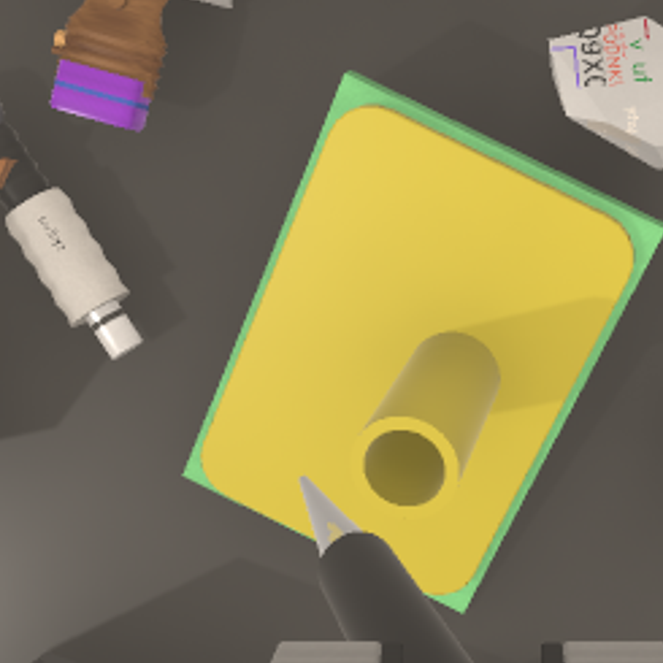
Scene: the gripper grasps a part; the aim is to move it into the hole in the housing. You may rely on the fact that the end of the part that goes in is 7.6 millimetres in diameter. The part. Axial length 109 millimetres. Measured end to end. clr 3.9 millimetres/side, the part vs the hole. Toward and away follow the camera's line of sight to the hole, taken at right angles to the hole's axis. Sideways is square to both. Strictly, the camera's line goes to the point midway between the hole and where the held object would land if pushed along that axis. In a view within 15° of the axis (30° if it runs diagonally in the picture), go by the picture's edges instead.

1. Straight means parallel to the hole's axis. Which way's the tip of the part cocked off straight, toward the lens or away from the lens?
Away
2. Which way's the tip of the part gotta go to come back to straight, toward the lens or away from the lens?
Toward
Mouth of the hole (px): (404, 468)
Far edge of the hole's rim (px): (384, 499)
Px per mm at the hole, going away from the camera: 4.9
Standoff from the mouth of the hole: 28.9 mm
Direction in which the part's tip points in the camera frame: [-0.27, -0.14, 0.95]
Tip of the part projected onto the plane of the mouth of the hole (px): (350, 413)
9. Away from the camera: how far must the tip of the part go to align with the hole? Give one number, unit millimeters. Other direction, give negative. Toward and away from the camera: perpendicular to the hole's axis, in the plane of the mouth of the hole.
+3.8
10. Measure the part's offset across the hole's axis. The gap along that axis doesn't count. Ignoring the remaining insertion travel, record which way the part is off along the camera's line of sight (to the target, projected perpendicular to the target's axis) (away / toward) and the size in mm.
Toward, 3.8 mm
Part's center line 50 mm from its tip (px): (360, 576)
